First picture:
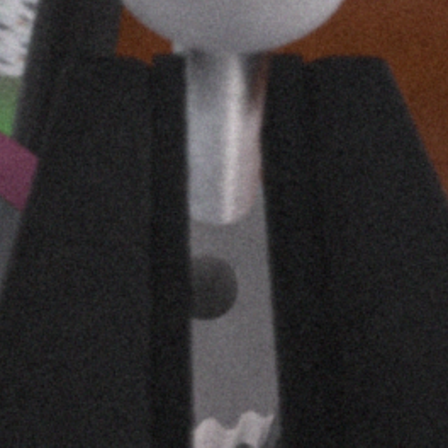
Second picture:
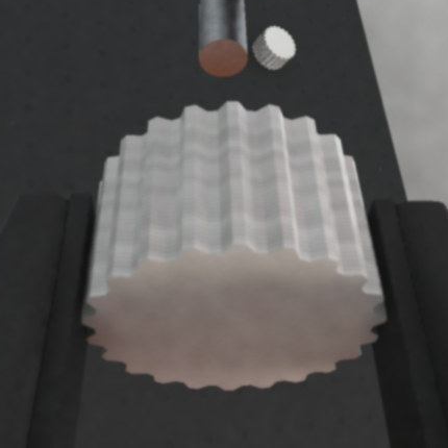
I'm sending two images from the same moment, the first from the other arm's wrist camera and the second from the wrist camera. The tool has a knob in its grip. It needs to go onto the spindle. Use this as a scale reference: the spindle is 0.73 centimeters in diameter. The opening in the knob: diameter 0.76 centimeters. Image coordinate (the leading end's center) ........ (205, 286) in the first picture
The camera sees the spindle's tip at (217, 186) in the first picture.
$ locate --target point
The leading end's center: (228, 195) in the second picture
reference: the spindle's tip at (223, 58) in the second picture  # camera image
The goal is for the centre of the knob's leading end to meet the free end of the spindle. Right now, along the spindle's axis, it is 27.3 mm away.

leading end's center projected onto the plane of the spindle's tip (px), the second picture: (224, 50)
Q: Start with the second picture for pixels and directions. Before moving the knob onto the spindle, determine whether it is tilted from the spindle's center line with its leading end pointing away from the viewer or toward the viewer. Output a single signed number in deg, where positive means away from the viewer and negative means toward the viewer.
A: +1
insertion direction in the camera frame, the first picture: [0.00, -0.54, -0.84]
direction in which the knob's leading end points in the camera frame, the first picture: [0.01, -0.55, -0.84]
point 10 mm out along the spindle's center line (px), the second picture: (224, 104)
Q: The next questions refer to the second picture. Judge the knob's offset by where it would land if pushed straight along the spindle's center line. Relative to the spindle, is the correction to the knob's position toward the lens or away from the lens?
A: Away from the lens
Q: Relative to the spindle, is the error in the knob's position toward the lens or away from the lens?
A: Toward the lens
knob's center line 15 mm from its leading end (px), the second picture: (232, 306)
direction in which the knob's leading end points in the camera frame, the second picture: [-0.01, -0.75, 0.66]
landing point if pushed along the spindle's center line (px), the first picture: (208, 199)
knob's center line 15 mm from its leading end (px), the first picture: (203, 323)
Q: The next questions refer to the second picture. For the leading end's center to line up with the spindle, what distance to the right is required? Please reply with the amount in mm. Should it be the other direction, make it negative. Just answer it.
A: -0.2
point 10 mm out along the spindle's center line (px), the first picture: (215, 223)
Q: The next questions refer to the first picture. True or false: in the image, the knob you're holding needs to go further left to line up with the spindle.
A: False
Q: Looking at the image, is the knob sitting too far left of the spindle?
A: Yes
